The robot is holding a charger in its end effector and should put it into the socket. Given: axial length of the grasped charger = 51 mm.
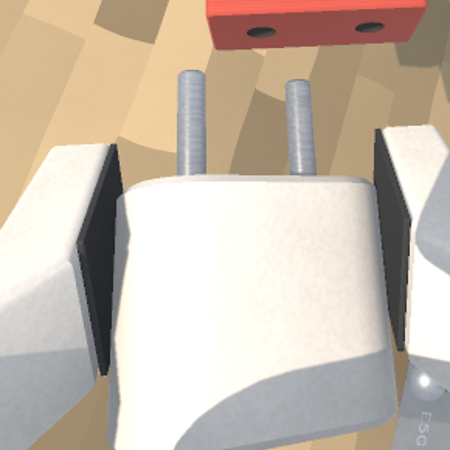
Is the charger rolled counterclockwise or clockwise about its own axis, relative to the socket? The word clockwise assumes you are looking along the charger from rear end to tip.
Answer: Clockwise

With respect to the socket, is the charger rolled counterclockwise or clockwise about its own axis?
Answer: Clockwise

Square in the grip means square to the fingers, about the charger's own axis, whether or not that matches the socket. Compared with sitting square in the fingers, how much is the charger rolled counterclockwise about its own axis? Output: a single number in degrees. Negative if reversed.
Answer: -25

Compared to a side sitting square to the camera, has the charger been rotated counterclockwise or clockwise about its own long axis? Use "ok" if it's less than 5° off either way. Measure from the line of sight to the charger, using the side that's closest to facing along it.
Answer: Clockwise

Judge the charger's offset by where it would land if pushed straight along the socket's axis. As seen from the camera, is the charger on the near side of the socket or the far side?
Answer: near

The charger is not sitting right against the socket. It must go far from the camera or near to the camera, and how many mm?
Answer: Far from the camera, by 2.0 mm.

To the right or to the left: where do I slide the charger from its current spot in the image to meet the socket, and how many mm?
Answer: To the right, 12.2 mm

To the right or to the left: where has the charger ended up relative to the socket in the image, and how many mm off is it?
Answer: To the left, 12.2 mm

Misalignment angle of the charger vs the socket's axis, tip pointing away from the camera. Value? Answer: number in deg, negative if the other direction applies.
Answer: 0
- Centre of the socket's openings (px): (316, 30)
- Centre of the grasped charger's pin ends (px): (246, 77)
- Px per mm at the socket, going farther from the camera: 2.1
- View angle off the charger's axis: 73°
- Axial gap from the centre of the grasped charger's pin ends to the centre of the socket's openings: 8.5 mm
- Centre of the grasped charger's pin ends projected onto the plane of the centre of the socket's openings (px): (245, 29)
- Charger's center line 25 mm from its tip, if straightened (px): (251, 235)
